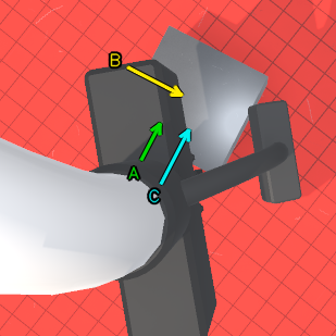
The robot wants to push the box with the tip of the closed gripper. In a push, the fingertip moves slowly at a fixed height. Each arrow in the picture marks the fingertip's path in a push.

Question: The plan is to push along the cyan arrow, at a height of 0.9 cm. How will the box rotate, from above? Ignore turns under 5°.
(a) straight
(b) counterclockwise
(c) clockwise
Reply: a
